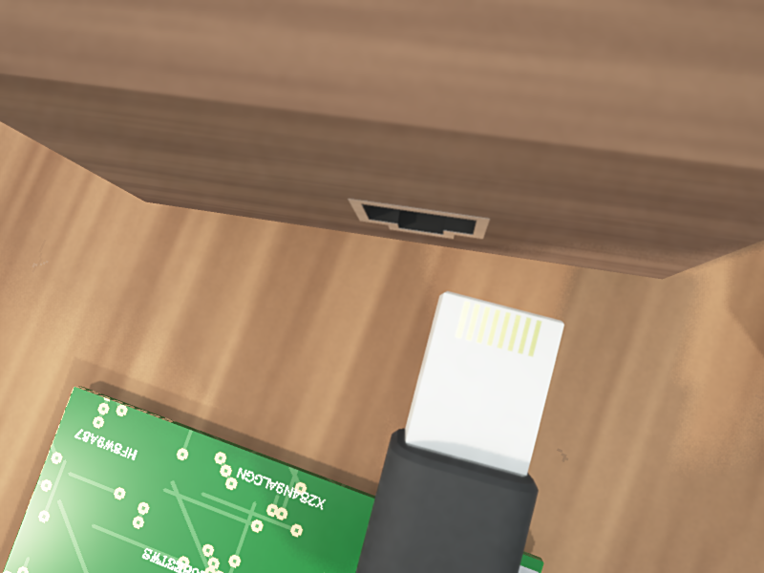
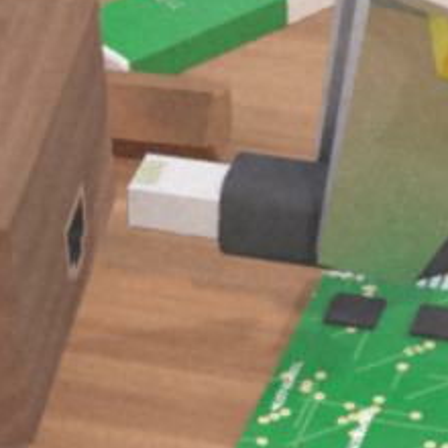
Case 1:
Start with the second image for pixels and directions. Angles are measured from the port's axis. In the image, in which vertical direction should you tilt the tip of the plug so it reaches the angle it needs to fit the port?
Down
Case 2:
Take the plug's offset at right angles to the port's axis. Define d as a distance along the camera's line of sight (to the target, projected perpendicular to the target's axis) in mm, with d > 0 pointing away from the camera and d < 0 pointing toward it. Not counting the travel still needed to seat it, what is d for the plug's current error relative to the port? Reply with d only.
6.7
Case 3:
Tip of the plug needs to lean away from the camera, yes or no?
No
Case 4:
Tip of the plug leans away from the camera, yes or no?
Yes
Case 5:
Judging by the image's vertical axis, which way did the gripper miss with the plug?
Up
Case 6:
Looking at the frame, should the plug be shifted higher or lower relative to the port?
Lower
